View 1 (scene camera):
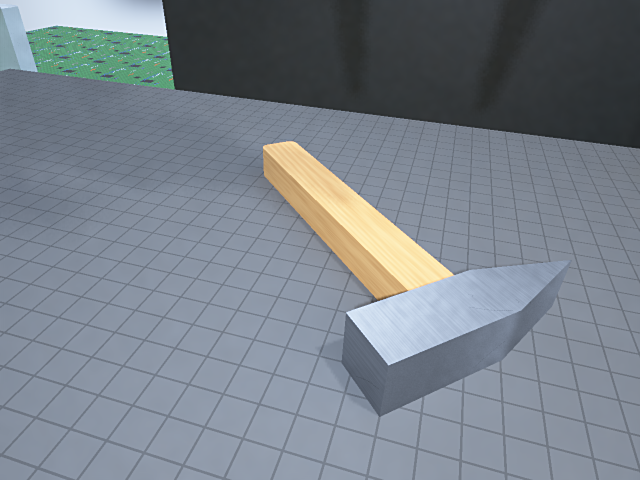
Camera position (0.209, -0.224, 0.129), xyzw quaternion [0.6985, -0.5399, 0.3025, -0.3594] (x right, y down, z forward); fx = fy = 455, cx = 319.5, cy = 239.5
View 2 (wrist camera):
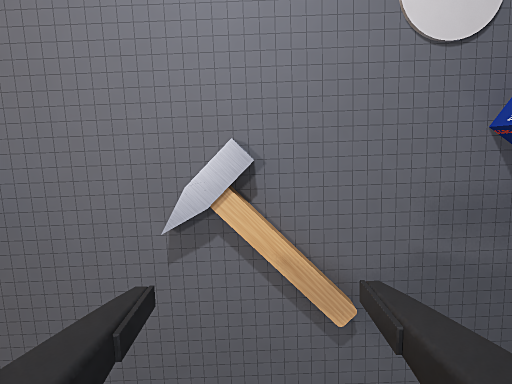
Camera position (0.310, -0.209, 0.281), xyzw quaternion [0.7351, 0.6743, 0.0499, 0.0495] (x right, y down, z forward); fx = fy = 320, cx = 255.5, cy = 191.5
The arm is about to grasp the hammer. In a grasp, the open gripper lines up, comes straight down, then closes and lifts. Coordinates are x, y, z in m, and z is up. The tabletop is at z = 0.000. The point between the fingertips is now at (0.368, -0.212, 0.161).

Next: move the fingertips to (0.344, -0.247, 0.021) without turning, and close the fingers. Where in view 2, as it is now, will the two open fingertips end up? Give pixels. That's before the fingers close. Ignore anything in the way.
(161, 193) and (259, 190)

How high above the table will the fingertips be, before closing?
0.021 m

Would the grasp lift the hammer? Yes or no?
Yes

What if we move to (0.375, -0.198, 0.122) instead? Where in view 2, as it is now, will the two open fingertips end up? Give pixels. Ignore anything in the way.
(207, 271) and (363, 267)

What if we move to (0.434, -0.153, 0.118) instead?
(300, 362) and (445, 358)

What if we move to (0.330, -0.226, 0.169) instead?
(95, 210) and (322, 204)

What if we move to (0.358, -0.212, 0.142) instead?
(165, 257) and (345, 252)
